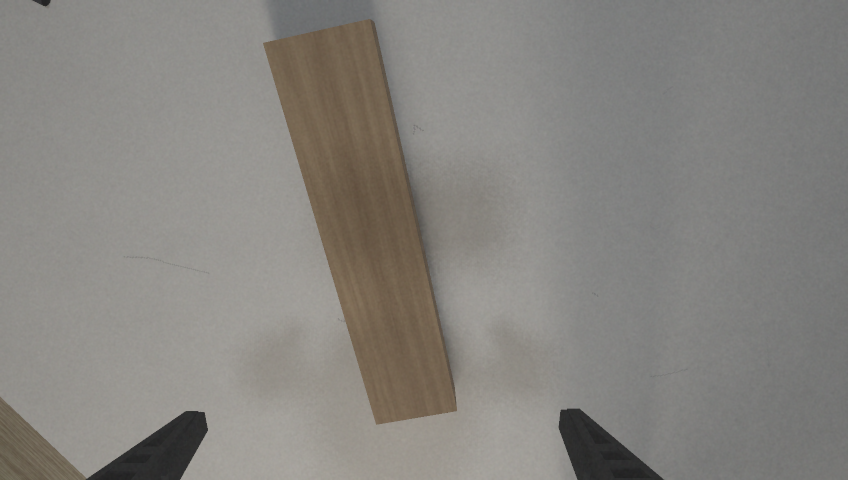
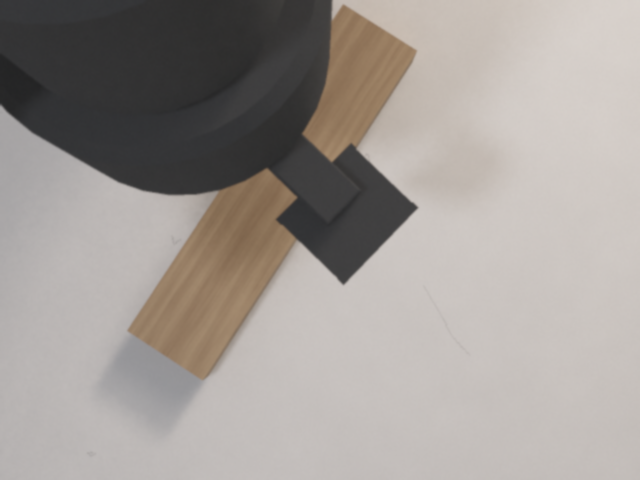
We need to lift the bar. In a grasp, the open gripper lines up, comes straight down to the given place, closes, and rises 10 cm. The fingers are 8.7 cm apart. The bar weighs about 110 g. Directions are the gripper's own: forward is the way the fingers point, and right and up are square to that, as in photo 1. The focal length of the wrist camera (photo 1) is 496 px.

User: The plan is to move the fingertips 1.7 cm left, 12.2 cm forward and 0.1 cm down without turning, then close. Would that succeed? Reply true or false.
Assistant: true

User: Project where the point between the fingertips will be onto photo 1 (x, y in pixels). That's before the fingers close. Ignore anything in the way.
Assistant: (366, 244)
